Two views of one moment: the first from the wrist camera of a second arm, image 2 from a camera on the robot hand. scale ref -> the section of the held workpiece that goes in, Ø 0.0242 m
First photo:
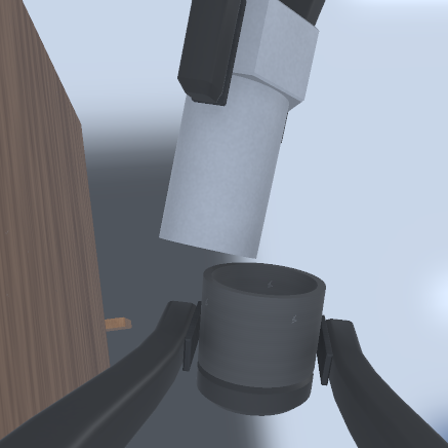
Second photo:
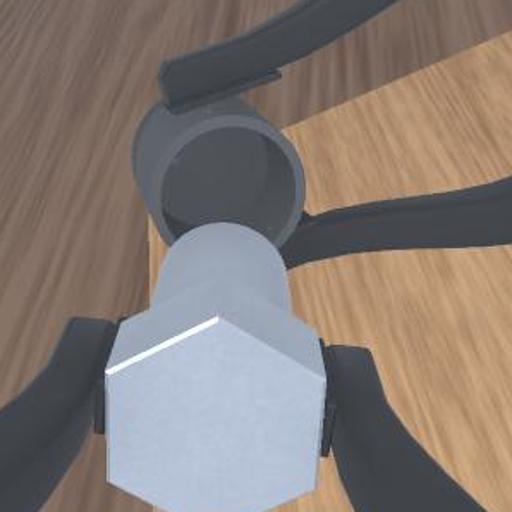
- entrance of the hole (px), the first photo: [265, 278]
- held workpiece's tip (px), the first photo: [208, 248]
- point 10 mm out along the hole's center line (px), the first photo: [269, 237]
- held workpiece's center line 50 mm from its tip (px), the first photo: [250, 40]
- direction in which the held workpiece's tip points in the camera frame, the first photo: [-0.22, 0.97, 0.10]
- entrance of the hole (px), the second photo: [229, 195]
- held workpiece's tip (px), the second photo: [223, 285]
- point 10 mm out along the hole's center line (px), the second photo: [242, 212]
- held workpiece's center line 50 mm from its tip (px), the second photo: [215, 416]
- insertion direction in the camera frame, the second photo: [-0.23, -0.40, 0.89]
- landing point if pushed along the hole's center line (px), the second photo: [218, 276]
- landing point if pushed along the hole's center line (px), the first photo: [207, 265]
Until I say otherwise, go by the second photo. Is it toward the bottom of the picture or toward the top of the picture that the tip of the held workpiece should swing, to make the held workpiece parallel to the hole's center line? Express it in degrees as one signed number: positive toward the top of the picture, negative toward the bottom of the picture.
3
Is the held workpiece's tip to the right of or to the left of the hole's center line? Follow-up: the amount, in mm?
left, 2.3 mm
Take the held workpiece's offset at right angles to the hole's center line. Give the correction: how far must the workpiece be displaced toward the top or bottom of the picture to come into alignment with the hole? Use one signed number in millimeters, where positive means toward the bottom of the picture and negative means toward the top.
-15.7 mm
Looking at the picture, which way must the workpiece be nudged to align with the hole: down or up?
Up
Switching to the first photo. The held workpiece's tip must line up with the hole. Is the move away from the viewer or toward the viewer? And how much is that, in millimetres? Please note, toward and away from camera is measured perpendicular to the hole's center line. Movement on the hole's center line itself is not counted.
toward, 6.9 mm
